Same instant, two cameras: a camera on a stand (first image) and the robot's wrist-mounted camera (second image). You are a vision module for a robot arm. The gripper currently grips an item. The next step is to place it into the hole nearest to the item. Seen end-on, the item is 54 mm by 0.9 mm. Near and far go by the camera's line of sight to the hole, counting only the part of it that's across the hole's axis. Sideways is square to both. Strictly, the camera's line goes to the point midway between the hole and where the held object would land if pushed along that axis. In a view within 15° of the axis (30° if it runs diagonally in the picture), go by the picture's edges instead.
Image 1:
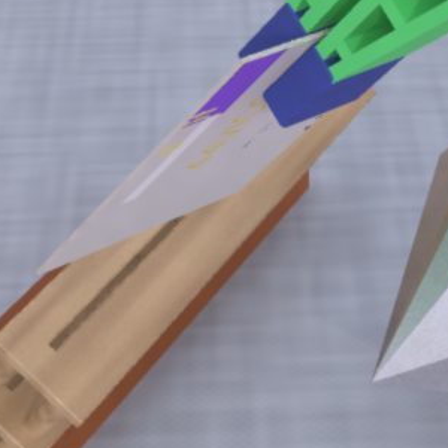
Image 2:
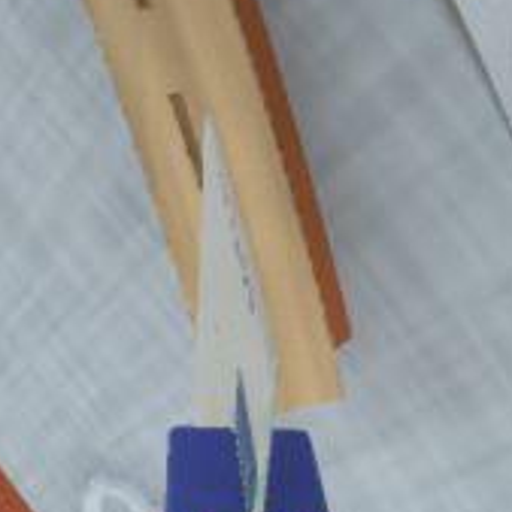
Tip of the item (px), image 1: x=141, y=230
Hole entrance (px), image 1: x=122, y=275
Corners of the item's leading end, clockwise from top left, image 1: x=41, y=269, x=231, y=190, x=233, y=194, x=43, y=273
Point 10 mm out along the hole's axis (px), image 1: x=146, y=252
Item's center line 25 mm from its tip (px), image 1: x=196, y=177
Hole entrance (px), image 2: x=220, y=237
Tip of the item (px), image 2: x=201, y=268
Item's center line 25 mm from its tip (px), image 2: x=211, y=333
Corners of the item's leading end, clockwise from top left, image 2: x=204, y=122, x=209, y=123, x=198, y=399, x=193, y=399
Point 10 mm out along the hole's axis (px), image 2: x=222, y=249
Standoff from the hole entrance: 15 mm
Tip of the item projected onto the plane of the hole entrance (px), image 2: x=200, y=249
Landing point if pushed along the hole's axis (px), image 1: x=105, y=265
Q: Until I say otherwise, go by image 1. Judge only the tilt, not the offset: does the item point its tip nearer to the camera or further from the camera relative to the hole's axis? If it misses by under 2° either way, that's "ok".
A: Further
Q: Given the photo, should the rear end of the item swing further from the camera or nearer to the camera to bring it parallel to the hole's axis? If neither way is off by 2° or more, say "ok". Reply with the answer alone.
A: Further
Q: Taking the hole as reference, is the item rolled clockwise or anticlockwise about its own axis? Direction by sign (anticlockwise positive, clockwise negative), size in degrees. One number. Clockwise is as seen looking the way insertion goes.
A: -18
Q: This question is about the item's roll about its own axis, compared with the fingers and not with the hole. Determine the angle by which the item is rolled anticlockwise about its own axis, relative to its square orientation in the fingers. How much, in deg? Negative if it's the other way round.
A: 0
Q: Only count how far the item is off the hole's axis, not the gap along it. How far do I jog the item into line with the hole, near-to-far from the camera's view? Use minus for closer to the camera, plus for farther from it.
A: +1 mm
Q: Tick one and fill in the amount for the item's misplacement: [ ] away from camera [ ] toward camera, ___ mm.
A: Toward camera, 1 mm
